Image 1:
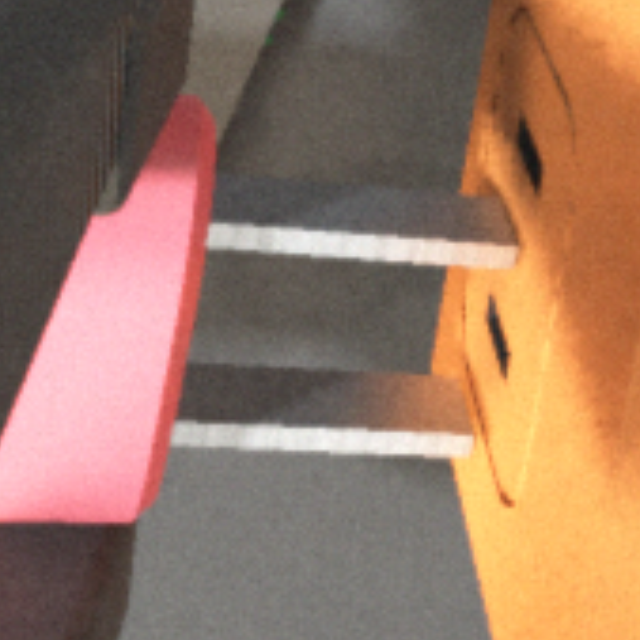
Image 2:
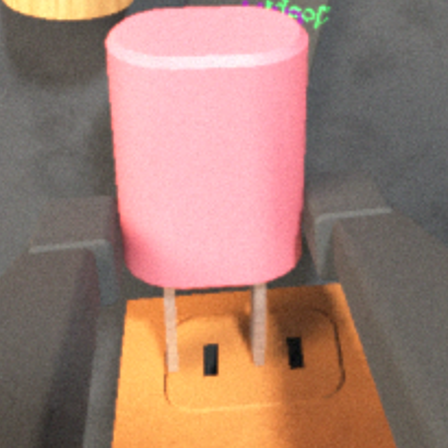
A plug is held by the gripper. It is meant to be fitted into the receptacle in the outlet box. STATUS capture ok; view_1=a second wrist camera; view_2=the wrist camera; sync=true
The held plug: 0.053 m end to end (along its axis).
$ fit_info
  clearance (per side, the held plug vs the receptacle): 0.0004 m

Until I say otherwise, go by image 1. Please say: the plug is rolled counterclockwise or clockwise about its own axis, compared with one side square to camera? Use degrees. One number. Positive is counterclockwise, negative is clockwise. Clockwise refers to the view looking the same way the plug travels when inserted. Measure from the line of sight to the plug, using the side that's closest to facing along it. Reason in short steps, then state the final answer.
Across its leading end, its midline runs from (466, 426) to (513, 221)
Square to the camera, that would run from (479, 447) to (499, 208)
So it's rolled about 30° clockwise
Answer: -30
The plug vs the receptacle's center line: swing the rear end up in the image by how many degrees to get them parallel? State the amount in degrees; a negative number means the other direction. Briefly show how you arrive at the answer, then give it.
Leading end at (490, 325)
20 mm back along its center line: (161, 304)
If it were straight, that would be at (158, 324)
The difference has a component of 20.5 px up in the image
At about 17.89 px/mm, that's 20.5 / 17.89 = 1.1 mm
Its rear end leans asin(1.1 / 20) = 3° that way, so its leading end points down in the image
Answer: -3
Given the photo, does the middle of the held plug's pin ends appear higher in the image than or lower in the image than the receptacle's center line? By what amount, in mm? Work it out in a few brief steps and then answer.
Leading end at (490, 325), receptacle at (513, 246)
Gap along the axis ≈ 0.6 mm
Pushed straight in, it lands at (499, 325)
Its miss has a component of 79.6 px down in the image
Scale that way ≈ 16.87 px/mm
Offset = 79.6 / 16.87 = 4.7 mm
Answer: lower, 4.7 mm
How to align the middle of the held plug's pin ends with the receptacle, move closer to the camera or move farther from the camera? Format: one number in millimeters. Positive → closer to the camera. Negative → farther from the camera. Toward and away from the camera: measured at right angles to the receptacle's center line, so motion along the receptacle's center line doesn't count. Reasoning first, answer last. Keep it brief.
Image 1: leading end at (490, 325), receptacle at (513, 246)
Image 2: leading end at (215, 356), receptacle at (253, 356)
Let g be the gap along the axis, d the offset away from image 1's camera, and s the offset downward in image 1
s ≈ 4.7 mm
In image 1 it looks 1.3 mm out along the axis: 0.97 g + 0.24 d - 0.01 s = 1.3
In image 2 it looks -5.6 mm across the axis (right is positive): -0.53 d - 0.85 s = -5.6
Solving: g = 0.6 mm, d = 3.0 mm
Answer: 3.0
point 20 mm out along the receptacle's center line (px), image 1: (179, 240)
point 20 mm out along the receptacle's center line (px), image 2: (244, 249)
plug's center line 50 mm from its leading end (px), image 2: (208, 52)
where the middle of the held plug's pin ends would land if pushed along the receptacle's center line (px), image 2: (215, 359)
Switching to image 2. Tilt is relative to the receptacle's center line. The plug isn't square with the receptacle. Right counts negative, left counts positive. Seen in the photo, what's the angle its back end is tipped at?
-4°
